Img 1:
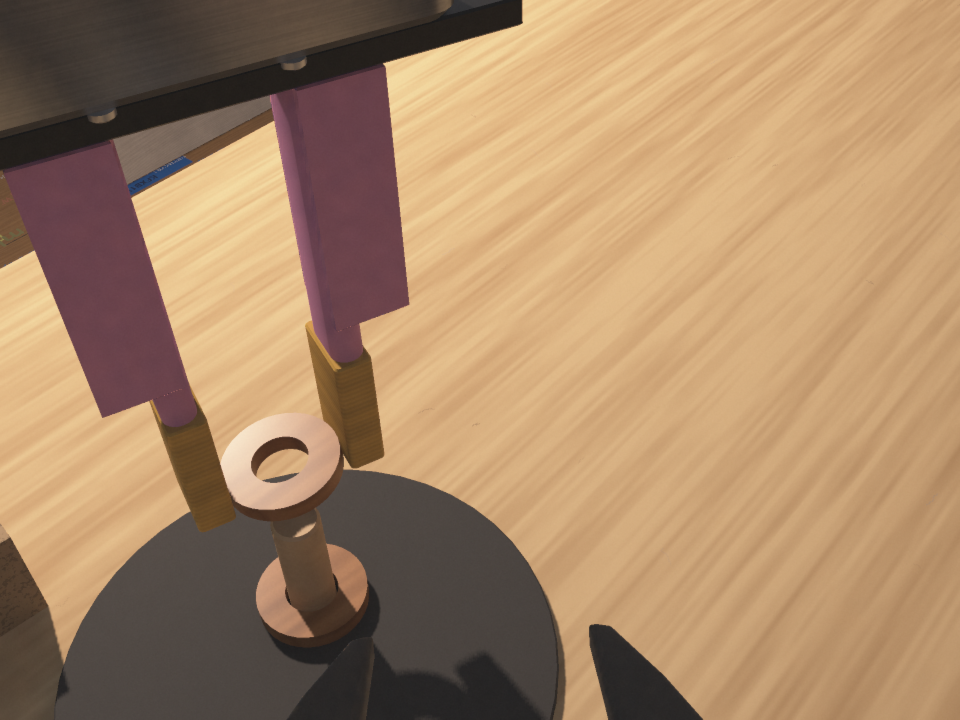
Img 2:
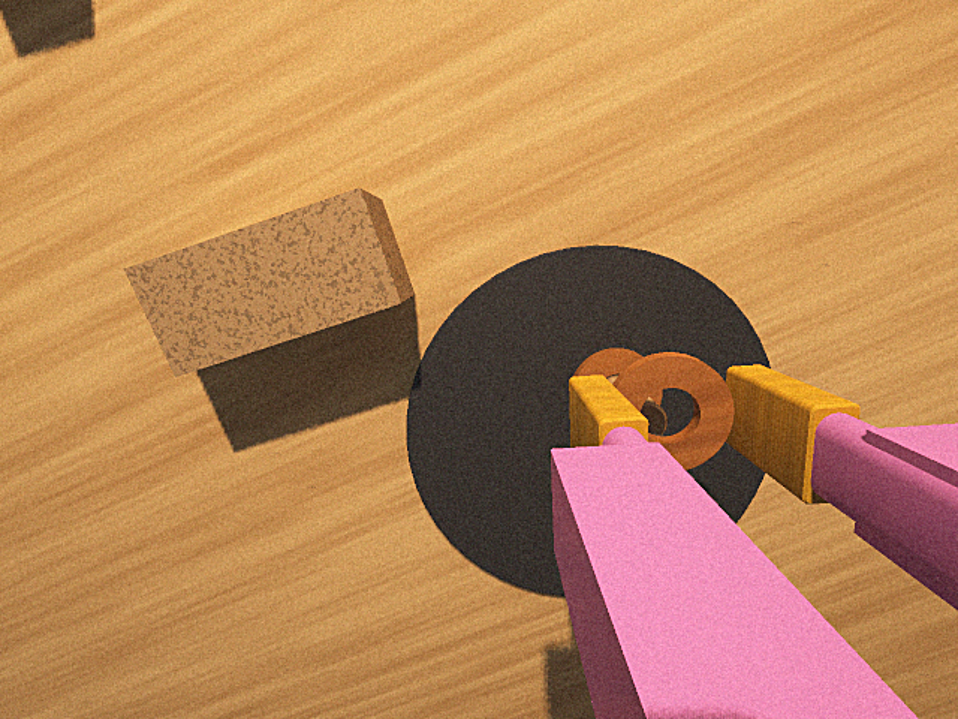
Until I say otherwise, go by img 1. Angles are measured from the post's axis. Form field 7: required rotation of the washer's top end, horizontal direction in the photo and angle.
Right, 5°
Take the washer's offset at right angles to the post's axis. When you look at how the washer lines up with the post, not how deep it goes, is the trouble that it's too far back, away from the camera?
Yes
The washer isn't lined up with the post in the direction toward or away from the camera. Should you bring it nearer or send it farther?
Nearer
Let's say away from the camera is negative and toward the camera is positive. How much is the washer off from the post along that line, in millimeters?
-7.4 mm
